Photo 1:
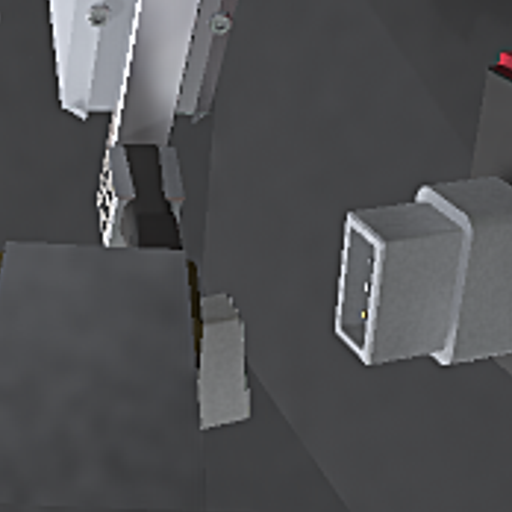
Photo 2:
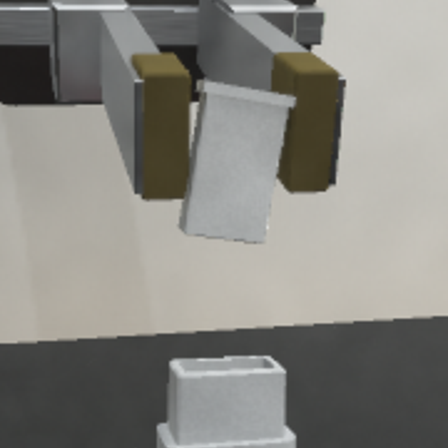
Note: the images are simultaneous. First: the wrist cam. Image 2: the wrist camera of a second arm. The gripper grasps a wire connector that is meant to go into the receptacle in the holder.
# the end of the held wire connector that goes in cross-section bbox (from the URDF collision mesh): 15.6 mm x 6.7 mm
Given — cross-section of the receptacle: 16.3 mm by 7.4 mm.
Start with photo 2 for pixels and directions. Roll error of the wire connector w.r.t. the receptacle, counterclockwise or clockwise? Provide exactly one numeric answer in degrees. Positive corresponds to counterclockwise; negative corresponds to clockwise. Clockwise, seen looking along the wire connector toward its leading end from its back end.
0.0
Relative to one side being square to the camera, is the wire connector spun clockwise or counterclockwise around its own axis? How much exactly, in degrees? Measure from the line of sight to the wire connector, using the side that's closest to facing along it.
counterclockwise, 14.1°
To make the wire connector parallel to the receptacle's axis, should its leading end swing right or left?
right
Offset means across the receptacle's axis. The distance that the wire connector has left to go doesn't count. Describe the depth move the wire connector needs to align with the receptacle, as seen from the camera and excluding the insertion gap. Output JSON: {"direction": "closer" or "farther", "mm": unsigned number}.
{"direction": "closer", "mm": 10}
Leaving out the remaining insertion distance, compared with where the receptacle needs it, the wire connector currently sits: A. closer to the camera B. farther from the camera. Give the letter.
B
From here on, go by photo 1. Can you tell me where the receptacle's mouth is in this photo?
(356, 289)
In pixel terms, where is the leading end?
(238, 355)
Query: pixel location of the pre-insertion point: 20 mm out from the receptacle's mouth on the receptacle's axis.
(222, 311)
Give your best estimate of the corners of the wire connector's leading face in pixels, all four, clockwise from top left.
(226, 290), (242, 316), (251, 419), (235, 391)
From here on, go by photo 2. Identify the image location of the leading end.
(220, 236)
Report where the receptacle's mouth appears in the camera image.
(226, 364)
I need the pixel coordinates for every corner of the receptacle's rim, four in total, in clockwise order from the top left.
(177, 361), (265, 357), (276, 367), (185, 372)
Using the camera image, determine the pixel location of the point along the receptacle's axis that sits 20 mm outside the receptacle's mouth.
(228, 252)
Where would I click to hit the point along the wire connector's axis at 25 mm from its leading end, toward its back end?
(243, 104)
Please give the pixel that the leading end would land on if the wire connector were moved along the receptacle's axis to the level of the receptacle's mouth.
(218, 350)
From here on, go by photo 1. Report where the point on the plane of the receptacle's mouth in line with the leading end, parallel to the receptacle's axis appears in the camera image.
(391, 328)
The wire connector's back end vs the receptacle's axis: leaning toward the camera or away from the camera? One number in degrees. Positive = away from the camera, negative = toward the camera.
8.7
